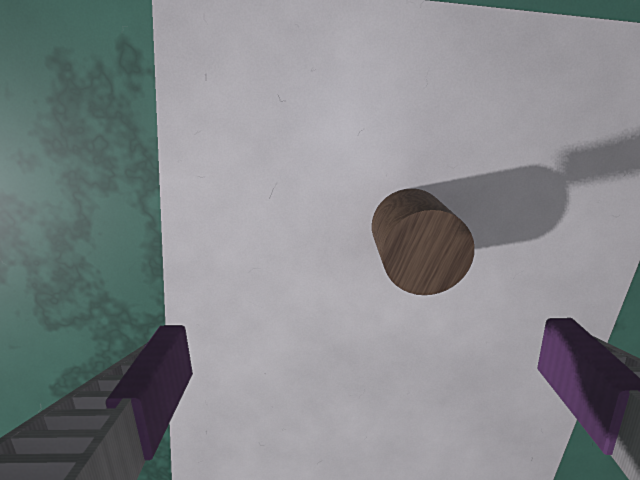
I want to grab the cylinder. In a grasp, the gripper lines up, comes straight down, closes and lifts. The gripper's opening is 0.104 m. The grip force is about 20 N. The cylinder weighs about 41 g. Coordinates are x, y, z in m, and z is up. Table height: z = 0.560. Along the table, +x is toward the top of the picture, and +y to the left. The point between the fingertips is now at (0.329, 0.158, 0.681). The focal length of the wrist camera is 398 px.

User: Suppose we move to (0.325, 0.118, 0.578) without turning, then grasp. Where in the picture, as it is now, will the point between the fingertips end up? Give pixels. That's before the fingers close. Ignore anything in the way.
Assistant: (419, 240)

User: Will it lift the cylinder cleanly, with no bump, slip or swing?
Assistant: Yes

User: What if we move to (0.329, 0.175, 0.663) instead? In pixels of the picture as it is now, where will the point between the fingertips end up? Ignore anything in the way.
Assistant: (308, 315)

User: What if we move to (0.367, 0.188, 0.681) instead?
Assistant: (256, 223)

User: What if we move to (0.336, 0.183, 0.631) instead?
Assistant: (291, 259)

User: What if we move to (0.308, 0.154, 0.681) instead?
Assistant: (374, 402)

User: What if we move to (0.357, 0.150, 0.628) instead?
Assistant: (374, 207)

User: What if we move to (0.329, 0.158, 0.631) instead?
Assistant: (352, 276)

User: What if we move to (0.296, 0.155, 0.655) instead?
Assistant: (361, 378)

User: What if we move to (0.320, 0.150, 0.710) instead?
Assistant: (408, 451)
